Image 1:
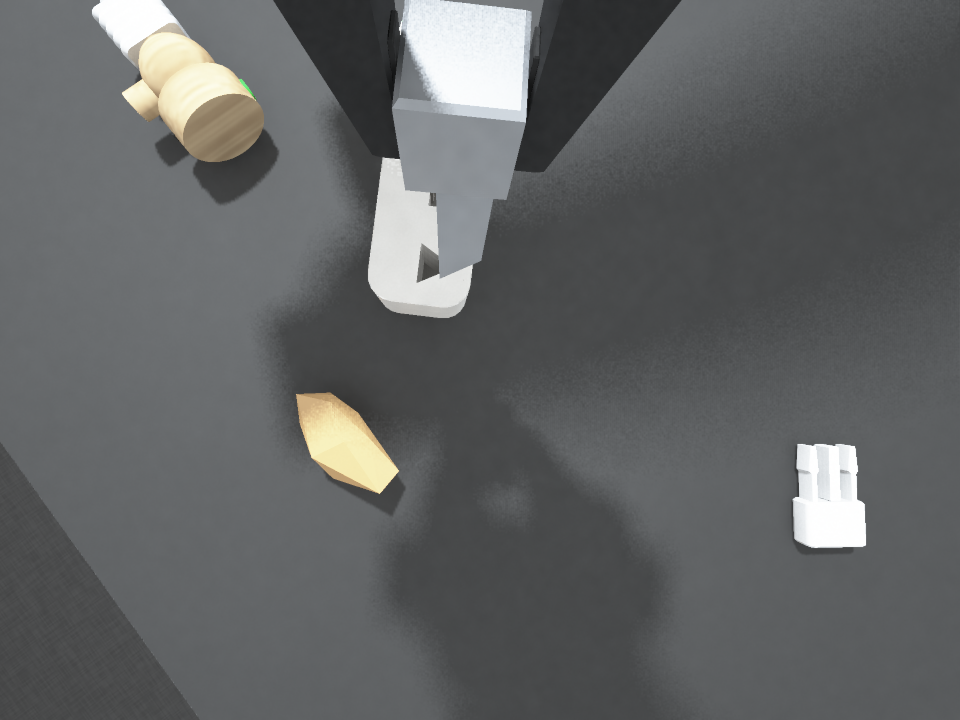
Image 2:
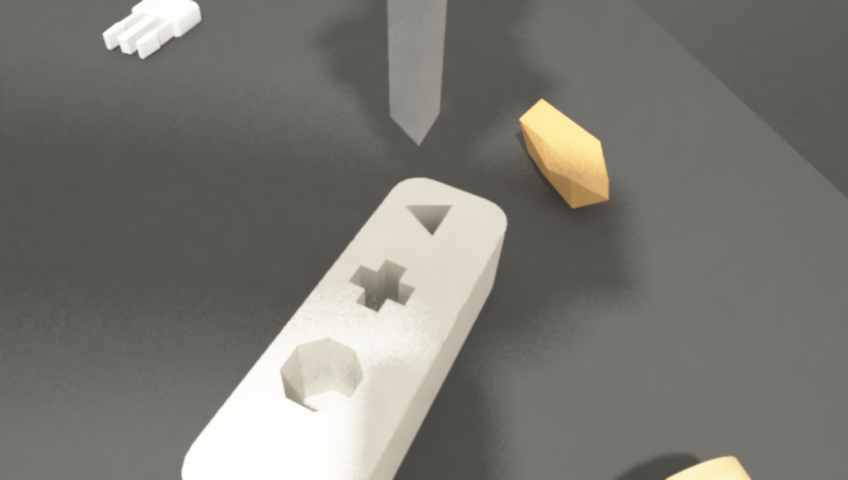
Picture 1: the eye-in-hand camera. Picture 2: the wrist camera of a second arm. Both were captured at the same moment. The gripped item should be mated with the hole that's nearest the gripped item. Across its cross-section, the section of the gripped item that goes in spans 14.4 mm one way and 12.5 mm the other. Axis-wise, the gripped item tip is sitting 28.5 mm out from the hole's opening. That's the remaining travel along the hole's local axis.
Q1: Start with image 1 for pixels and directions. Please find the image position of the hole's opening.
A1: (430, 264)
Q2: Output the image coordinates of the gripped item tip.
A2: (454, 258)
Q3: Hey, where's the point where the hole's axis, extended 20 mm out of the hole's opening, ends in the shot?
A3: (429, 248)
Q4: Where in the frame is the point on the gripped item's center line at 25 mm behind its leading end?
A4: (456, 219)
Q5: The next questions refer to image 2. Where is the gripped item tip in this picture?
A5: (416, 124)
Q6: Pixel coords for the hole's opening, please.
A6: (430, 215)
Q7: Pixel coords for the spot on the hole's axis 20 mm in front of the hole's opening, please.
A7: (434, 166)
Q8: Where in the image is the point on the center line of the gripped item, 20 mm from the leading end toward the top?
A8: (417, 69)
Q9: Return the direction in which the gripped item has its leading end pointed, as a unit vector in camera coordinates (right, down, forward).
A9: [-0.02, 0.59, 0.81]
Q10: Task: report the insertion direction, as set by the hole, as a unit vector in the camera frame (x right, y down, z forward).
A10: [-0.05, 0.69, 0.72]
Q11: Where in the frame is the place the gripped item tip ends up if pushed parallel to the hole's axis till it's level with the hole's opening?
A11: (411, 196)
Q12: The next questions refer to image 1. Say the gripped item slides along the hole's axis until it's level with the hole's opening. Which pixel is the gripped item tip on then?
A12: (452, 279)
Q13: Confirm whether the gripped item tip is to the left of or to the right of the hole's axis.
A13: right
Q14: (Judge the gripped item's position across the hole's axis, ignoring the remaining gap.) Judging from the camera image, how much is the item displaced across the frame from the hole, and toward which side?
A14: 8.2 mm toward the right
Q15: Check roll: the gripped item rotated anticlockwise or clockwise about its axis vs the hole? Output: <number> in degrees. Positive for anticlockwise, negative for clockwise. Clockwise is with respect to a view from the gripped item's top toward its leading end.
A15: 2
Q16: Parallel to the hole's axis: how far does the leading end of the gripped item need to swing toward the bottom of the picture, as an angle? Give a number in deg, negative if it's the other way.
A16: -8
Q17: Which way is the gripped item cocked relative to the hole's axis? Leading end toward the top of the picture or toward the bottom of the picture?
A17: down
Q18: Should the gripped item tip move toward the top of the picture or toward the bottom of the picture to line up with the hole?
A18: up
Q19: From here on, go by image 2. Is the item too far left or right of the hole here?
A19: left
